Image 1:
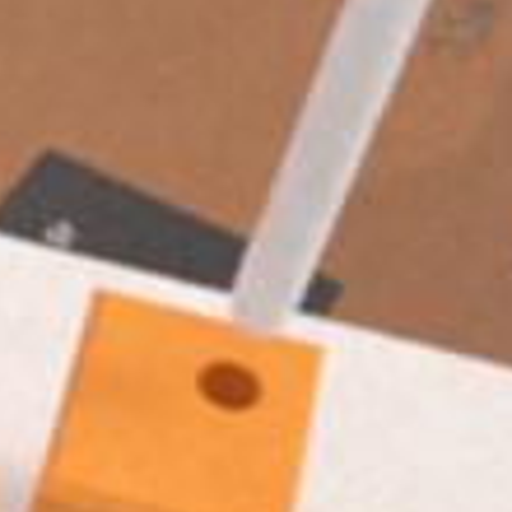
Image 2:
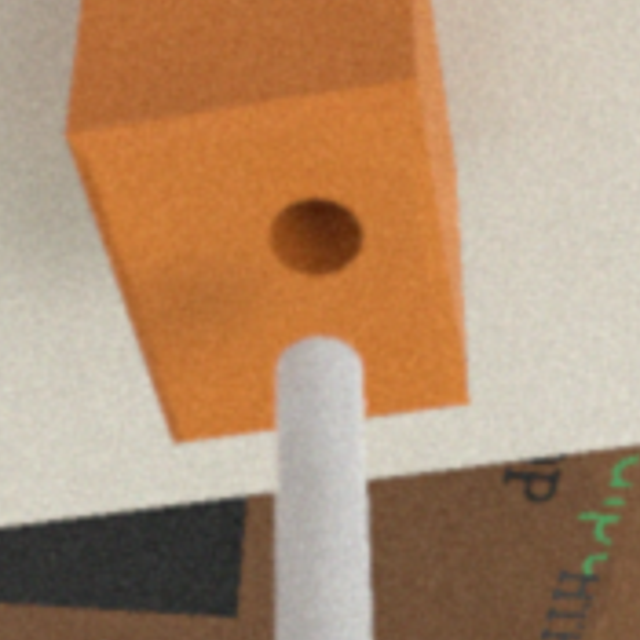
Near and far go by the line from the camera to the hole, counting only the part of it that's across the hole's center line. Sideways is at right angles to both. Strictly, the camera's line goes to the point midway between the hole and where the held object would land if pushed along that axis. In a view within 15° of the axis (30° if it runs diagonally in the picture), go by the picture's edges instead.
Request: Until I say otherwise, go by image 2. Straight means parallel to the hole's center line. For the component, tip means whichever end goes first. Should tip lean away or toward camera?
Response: toward
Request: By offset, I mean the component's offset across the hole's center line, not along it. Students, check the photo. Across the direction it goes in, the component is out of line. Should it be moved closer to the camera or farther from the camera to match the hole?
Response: Closer
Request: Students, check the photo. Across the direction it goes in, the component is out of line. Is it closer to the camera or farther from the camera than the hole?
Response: Farther
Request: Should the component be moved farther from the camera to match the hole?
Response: No
